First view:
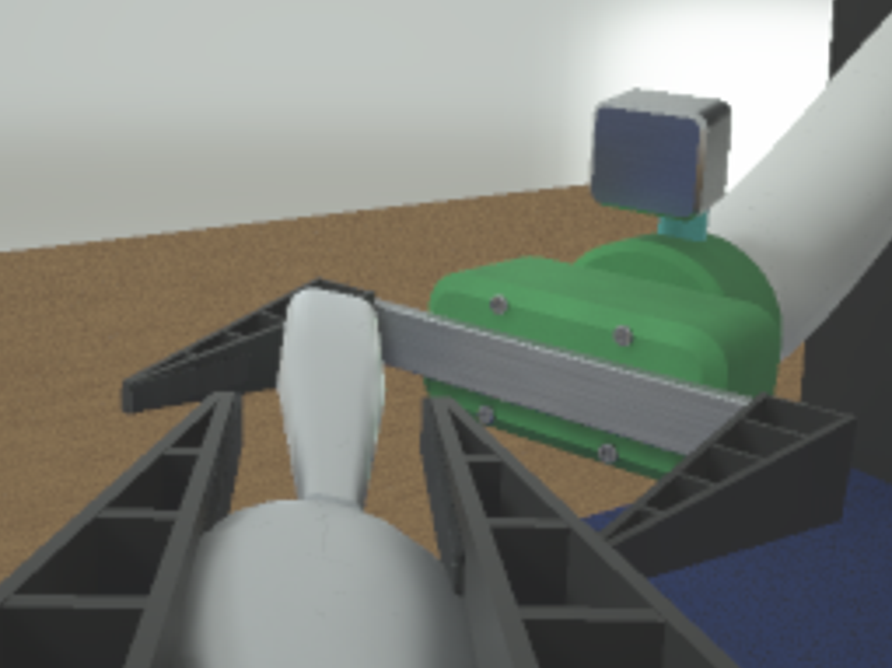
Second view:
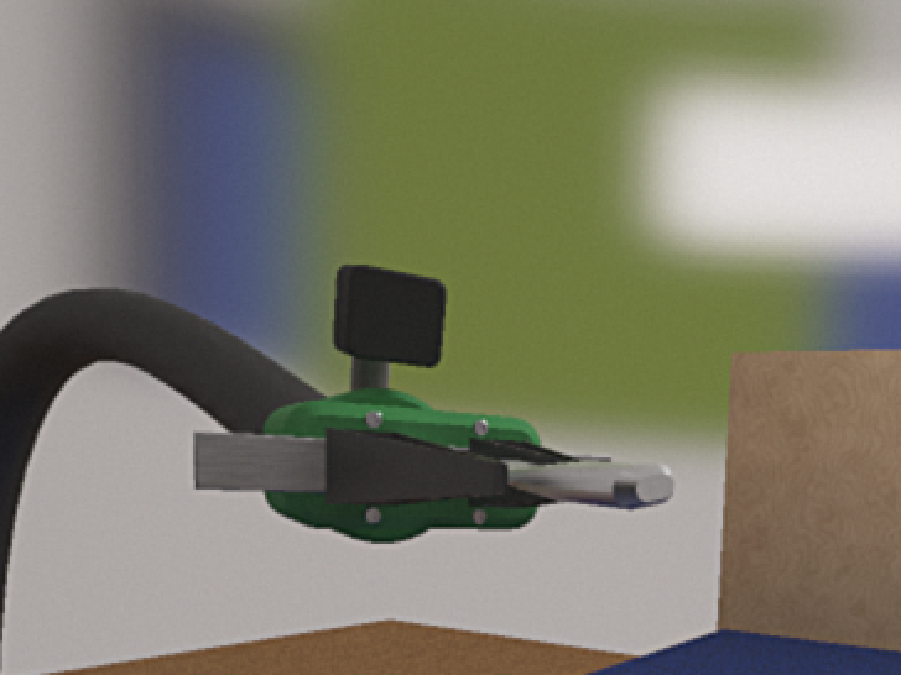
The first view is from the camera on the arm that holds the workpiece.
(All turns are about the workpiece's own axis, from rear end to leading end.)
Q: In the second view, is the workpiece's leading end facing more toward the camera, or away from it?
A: Toward
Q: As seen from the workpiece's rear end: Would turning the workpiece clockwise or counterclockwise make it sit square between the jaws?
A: Counterclockwise
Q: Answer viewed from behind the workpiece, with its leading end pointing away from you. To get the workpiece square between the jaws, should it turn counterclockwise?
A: Yes
